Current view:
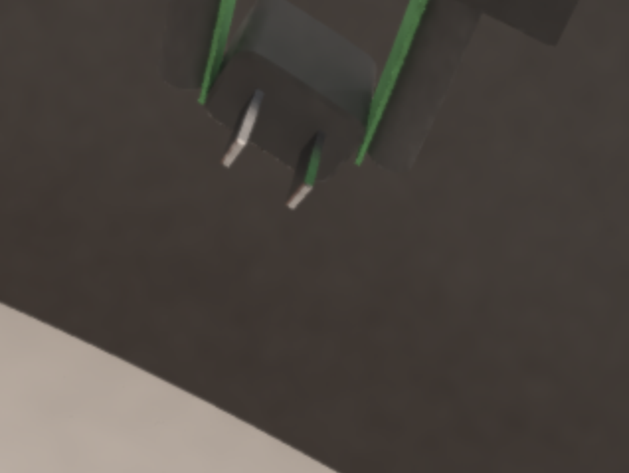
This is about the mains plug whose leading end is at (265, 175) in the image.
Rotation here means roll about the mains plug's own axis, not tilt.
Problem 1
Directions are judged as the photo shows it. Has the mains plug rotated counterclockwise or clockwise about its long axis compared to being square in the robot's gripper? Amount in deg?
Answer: clockwise, 15.4 degrees

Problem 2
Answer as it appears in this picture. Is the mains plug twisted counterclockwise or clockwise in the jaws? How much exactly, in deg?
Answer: clockwise, 15.4 degrees

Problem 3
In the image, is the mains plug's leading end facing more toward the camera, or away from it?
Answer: toward
